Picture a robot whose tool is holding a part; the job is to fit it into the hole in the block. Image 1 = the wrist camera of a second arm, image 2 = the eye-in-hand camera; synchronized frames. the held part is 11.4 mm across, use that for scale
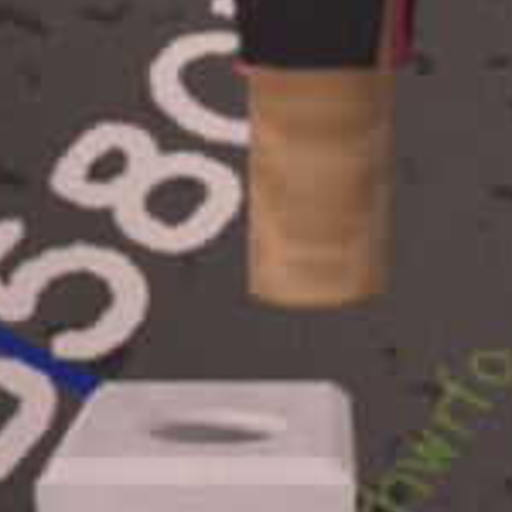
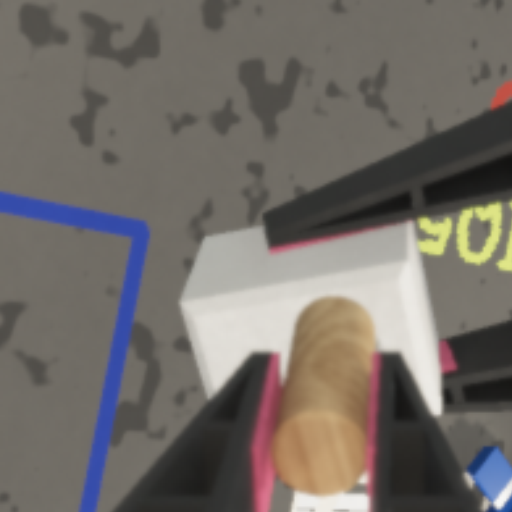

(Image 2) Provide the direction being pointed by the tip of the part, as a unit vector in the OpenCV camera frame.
[0.02, -0.44, 0.90]
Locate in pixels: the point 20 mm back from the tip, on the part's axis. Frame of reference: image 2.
x=326, y=397
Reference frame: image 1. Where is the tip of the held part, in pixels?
x=317, y=297
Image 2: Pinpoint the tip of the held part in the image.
x=334, y=331
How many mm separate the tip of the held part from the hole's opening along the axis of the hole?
11.5 mm
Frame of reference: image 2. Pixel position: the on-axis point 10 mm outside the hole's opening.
x=335, y=385
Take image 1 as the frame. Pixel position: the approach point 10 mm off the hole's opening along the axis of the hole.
x=212, y=311
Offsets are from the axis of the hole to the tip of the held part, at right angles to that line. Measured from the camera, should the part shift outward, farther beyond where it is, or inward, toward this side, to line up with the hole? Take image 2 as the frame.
Outward
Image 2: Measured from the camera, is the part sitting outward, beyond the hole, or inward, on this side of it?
Inward
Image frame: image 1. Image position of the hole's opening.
x=214, y=426
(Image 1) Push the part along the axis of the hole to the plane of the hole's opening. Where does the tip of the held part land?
x=317, y=431
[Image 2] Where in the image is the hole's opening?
x=338, y=355
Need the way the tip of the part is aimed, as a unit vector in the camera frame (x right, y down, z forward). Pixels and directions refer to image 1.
[-0.01, 0.95, 0.31]
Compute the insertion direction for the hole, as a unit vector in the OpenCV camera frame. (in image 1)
[0.00, 0.95, 0.31]
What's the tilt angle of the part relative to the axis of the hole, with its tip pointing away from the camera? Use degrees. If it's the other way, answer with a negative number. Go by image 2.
+1
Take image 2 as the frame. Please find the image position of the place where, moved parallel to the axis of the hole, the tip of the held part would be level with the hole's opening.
x=339, y=298
